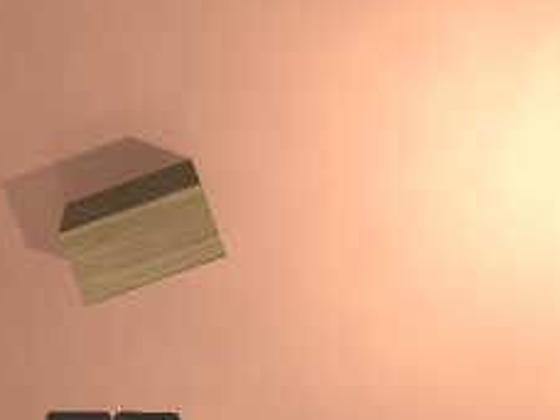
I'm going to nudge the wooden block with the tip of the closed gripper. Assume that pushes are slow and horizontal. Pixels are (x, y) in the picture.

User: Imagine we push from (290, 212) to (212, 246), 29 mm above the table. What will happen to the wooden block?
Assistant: It slides, and turns clockwise by about 15° (seen from above).

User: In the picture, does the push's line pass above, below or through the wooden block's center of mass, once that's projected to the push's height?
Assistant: Below it

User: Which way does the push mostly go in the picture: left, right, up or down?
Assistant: left
